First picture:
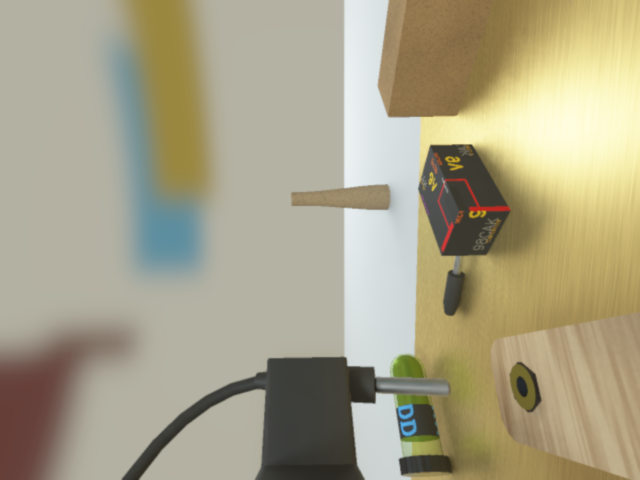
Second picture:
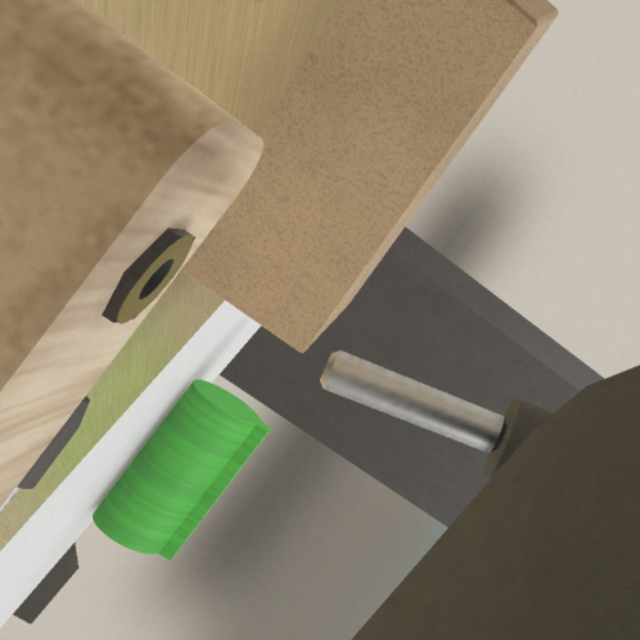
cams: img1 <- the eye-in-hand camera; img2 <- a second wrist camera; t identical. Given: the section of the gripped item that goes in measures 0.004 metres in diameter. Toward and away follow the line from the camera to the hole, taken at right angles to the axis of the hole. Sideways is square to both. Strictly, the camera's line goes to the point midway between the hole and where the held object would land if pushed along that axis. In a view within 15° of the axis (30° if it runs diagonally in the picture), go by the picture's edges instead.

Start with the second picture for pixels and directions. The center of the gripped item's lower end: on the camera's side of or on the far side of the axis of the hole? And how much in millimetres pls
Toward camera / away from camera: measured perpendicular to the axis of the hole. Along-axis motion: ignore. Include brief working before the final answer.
The second picture: tip at (325, 367), hole at (155, 279)
The first picture: tip at (450, 387), hole at (522, 386)
Let g be the gap along the axis, d the offset away from the second picture's camera, and s the offset downward in the second picture
s ≈ -2.2 mm
In the second picture it looks 15.8 mm out along the axis: 0.98 g + 0.2 d = 15.8
In the first picture it looks 0.0 mm across the axis (down is positive): -0.98 d + 0.22 s = 0.0
Solving: g = 16.2 mm, d = -0.5 mm
Answer: Camera's side, 0.5 mm
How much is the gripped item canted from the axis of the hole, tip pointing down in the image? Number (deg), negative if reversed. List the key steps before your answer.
Tip at (325, 367)
20 mm back along its center line: (519, 443)
If it were straight, that would be at (496, 485)
The difference has a component of 47.3 px up in the image
At about 9.98 px/mm, that's 47.3 / 9.98 = 4.7 mm
Its tail end leans asin(4.7 / 20) = 14° that way, so its tip points down in the image
Answer: +14
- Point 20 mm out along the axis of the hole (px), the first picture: (437, 388)
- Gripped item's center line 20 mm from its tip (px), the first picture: (366, 384)
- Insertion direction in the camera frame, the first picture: [1.00, -0.02, -0.01]
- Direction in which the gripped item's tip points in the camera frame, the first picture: [0.97, -0.06, -0.24]
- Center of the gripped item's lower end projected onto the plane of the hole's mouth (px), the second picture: (170, 259)
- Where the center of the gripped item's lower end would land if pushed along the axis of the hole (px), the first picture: (517, 386)
